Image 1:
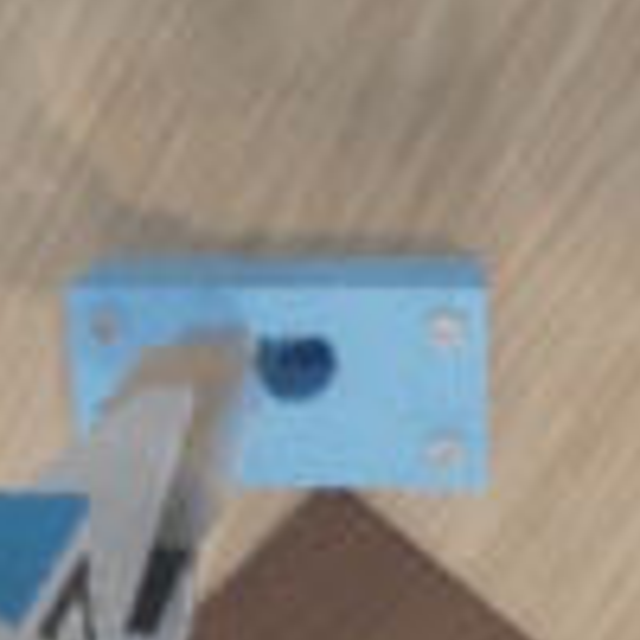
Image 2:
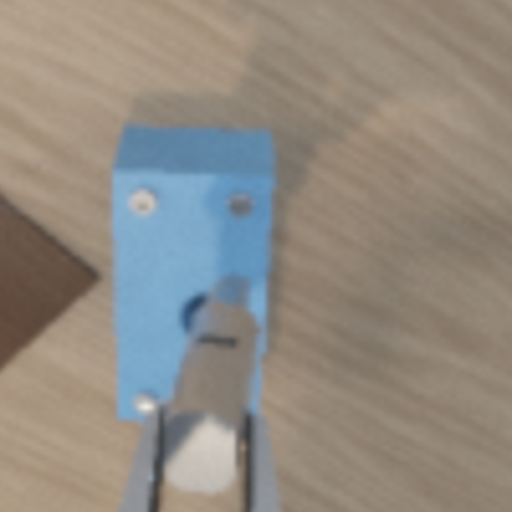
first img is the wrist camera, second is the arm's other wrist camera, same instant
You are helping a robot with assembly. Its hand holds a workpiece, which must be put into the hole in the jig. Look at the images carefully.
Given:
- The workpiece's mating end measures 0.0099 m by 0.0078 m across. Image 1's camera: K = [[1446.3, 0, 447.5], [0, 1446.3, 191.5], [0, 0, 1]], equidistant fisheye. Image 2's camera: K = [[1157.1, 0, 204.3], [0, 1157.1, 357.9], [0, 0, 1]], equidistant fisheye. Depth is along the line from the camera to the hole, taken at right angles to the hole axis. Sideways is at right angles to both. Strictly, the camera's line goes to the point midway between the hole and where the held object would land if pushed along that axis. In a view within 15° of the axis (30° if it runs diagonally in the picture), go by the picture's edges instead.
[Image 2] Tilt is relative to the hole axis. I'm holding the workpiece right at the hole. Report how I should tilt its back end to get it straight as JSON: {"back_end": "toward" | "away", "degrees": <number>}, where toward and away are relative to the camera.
{"back_end": "away", "degrees": 2}
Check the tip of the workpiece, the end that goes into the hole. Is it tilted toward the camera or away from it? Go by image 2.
Away from it
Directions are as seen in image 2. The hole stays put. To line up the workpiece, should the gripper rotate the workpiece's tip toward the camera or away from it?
Rotate the tip 2° toward the camera.
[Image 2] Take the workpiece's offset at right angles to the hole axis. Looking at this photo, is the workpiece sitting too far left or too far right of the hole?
It's sitting too far right.
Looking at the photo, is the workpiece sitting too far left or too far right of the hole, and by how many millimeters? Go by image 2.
Too far right, 4.5 mm
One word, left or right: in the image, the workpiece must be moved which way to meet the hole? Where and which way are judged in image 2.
left
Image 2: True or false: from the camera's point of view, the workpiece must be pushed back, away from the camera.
True
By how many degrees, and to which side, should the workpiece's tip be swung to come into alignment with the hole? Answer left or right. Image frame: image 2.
6 degrees, left
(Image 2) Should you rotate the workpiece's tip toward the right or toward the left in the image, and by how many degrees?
Toward the left, 6°
